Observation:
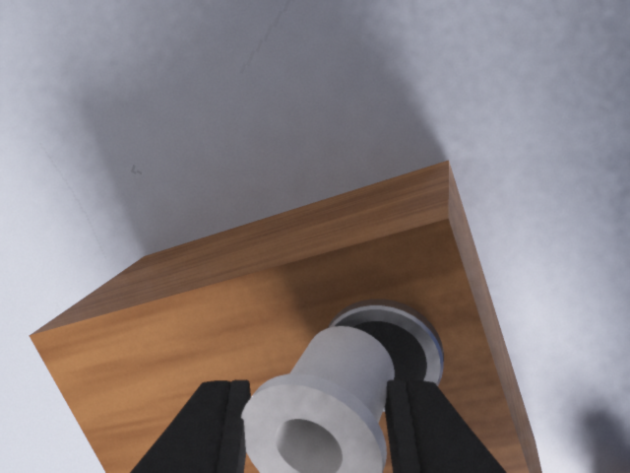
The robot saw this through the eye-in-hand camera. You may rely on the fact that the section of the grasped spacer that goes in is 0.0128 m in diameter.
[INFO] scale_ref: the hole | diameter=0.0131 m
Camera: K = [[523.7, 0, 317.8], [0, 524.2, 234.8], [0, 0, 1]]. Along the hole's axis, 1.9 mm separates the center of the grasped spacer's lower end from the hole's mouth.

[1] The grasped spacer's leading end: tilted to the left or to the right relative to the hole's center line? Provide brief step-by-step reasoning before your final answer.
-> Leading end at [349, 366]
10 mm back along its center line: [326, 412]
If it were straight, that would be at [335, 411]
The difference has a component of 8.6 px to the left
At about 8.13 px/mm, that's 8.6 / 8.13 = 1.1 mm
Its rear end leans asin(1.1 / 10) = 6° that way, so its leading end points to the right
So: right
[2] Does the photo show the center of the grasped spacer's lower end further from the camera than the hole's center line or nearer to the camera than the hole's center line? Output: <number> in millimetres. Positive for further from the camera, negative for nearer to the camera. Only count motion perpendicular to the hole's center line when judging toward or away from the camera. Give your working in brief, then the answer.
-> Leading end at [349, 366], hole at [380, 362]
Gap along the axis ≈ 1.9 mm
Pushed straight in, it lands at [351, 358]
Its miss has a component of 4.8 px further from the camera
Scale that way ≈ 5.92 px/mm
Offset = 4.8 / 5.92 = 0.8 mm
So: 0.8
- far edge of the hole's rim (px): [370, 398]
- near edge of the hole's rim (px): [391, 323]
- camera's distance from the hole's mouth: 7.7 cm
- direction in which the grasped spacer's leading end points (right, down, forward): [0.34, -0.36, 0.87]
